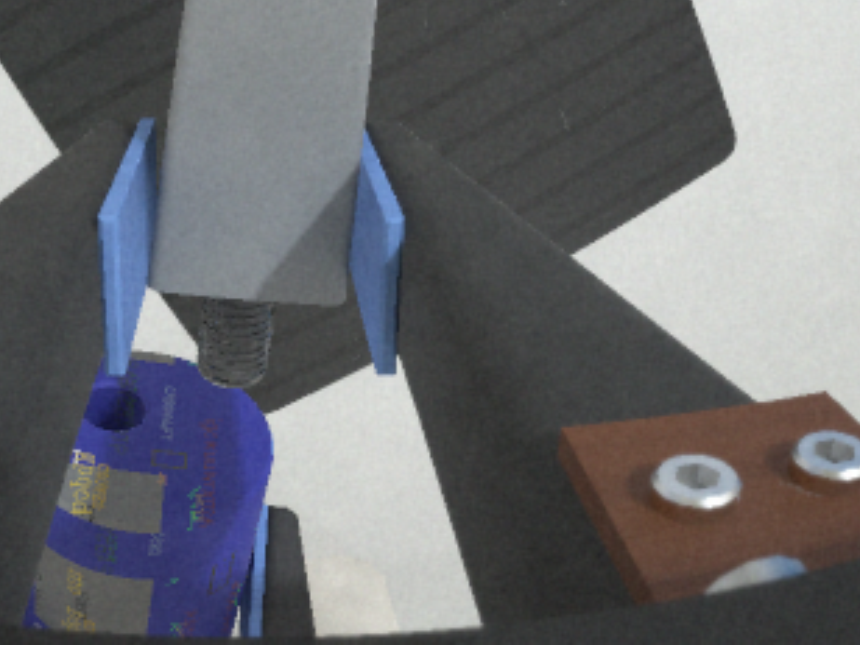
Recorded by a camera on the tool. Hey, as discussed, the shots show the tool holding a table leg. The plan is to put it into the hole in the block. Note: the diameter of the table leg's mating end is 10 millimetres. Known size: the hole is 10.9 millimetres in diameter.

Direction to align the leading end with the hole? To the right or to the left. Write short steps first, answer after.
Leading end at [231, 367], hole at [113, 405]
Gap along the axis ≈ 24.4 mm
Pushed straight in, it lands at [210, 482]
Its miss has a component of 106.1 px to the right
Scale that way ≈ 6.28 px/mm
Offset = 106.1 / 6.28 = 16.9 mm
Final answer: left
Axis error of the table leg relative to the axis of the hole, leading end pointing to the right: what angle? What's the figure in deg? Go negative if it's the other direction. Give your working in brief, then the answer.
Leading end at [231, 367]
50 mm back along its center line: [271, 38]
If it were straight, that would be at [286, 40]
The difference has a component of 15.5 px to the left
At about 8.5 px/mm, that's 15.5 / 8.5 = 1.8 mm
Its rear end leans asin(1.8 / 50) = 2° that way, so its leading end points to the right
Final answer: 2
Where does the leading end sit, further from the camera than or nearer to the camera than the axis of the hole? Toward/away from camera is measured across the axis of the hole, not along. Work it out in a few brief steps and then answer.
Leading end at [231, 367], hole at [113, 405]
Gap along the axis ≈ 24.4 mm
Pushed straight in, it lands at [210, 482]
Its miss has a component of 63.2 px nearer to the camera
Scale that way ≈ 4.28 px/mm
Offset = 63.2 / 4.28 = 14.8 mm
Final answer: nearer
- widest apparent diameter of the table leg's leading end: 68 px
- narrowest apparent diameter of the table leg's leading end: 43 px
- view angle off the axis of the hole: 47°
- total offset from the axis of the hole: 22.4 mm
